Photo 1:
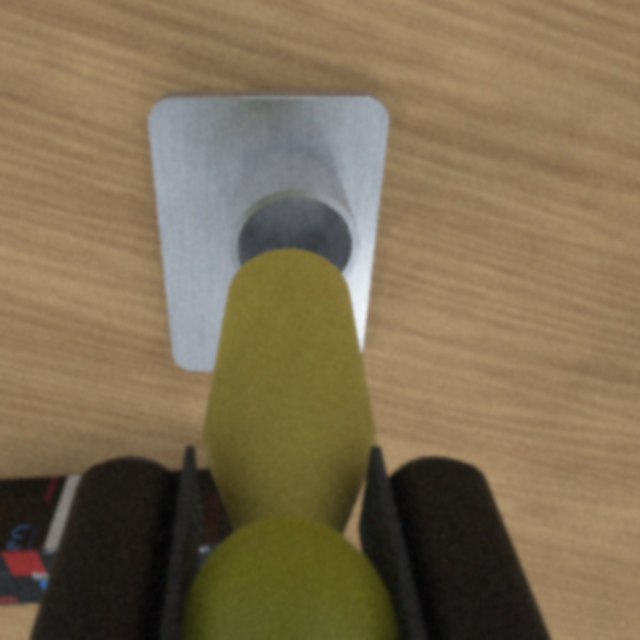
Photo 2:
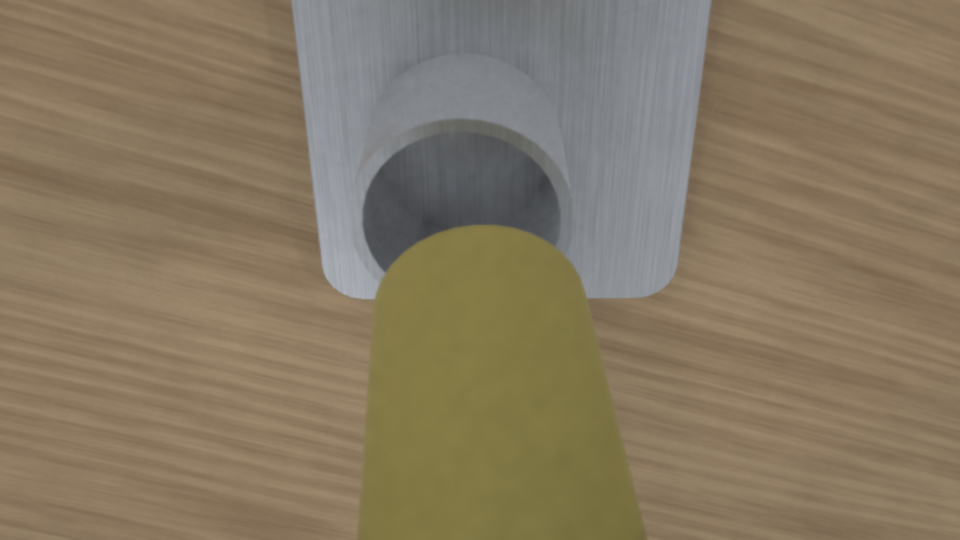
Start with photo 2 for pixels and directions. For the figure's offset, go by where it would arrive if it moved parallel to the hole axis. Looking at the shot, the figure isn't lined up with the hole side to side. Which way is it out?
Right
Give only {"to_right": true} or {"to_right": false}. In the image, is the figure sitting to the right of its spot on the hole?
{"to_right": true}
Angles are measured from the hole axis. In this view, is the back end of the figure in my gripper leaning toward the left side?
No
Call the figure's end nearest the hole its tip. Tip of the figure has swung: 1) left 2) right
1
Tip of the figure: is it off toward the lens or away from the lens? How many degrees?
Toward the lens, 2°
